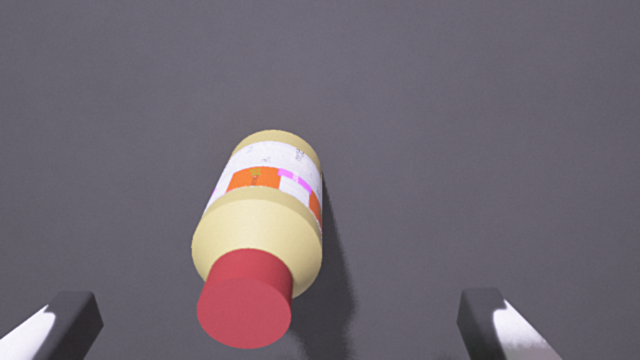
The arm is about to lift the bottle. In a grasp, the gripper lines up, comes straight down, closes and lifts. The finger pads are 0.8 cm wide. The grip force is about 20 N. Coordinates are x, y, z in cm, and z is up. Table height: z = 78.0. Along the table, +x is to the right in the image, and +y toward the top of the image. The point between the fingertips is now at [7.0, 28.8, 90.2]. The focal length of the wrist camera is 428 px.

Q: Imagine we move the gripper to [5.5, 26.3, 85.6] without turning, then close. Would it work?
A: Yes
